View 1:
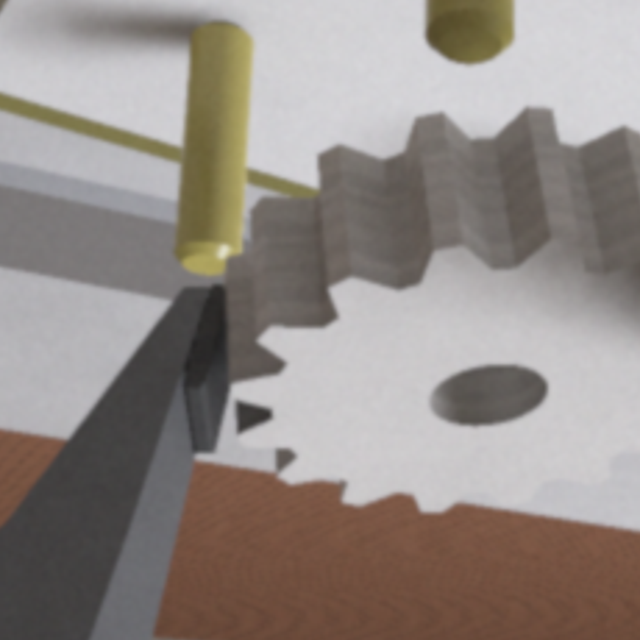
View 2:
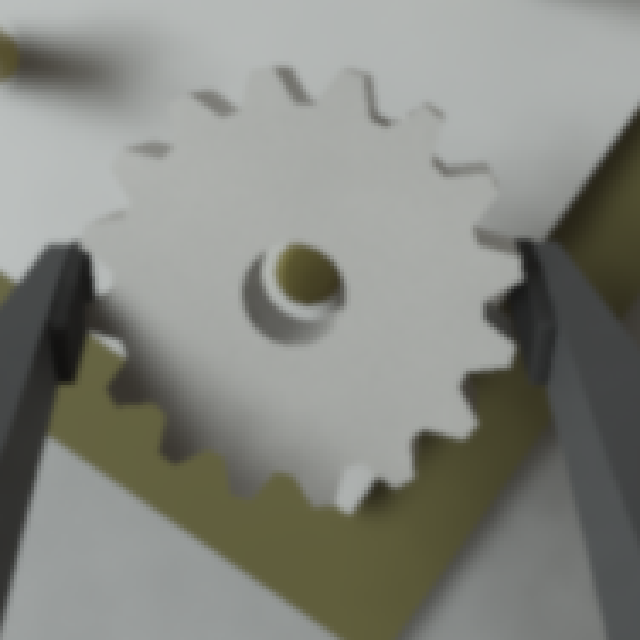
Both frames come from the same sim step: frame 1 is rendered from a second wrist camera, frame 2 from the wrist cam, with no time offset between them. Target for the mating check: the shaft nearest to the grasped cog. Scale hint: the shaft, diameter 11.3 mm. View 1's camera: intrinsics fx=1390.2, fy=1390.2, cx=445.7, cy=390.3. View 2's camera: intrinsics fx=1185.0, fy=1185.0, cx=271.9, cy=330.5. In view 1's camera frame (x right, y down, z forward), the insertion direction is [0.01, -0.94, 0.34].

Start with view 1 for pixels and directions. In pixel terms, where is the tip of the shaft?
(469, 46)
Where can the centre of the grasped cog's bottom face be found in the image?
(470, 274)
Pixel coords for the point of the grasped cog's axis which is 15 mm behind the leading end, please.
(487, 384)
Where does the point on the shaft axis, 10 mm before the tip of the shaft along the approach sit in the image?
(469, 117)
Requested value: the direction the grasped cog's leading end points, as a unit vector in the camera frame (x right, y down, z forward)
[-0.11, -0.85, 0.51]
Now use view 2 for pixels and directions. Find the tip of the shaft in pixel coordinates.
(308, 271)
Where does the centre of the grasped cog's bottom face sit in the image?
(309, 272)
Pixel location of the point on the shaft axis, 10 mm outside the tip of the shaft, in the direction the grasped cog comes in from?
(309, 270)
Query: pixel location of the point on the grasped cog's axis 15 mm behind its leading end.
(295, 292)
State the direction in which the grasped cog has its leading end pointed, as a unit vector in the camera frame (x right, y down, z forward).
[0.15, -0.22, 0.96]
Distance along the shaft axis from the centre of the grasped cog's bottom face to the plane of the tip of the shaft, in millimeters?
31.3 mm
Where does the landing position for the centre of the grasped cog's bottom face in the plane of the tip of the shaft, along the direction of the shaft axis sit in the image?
(308, 276)
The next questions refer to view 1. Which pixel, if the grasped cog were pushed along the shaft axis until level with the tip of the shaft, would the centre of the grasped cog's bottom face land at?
(470, 43)
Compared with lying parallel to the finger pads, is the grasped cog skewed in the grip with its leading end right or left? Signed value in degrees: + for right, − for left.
-7
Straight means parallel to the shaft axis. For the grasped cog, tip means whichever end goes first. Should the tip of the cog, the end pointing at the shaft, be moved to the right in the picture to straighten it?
Yes
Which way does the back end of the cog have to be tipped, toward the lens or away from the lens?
Away from the lens
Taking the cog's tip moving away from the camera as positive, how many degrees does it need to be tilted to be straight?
-11°
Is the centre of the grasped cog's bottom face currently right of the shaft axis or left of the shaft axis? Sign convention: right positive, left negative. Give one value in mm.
0.1
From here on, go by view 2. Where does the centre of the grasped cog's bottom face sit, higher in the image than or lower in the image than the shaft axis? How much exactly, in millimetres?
lower, 0.8 mm
